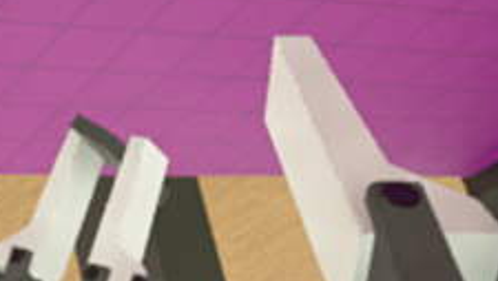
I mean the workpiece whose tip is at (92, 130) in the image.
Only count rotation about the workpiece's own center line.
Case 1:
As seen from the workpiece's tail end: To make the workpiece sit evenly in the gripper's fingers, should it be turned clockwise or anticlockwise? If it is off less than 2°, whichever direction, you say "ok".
Clockwise

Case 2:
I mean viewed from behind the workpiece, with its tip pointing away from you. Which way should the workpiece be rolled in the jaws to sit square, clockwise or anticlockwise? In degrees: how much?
20° clockwise

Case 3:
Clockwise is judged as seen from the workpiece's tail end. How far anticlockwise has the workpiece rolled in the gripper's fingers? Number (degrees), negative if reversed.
+20

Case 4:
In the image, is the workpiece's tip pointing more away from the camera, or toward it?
Toward

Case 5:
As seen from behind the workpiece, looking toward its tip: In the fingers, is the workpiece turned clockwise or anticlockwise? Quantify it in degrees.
20° anticlockwise
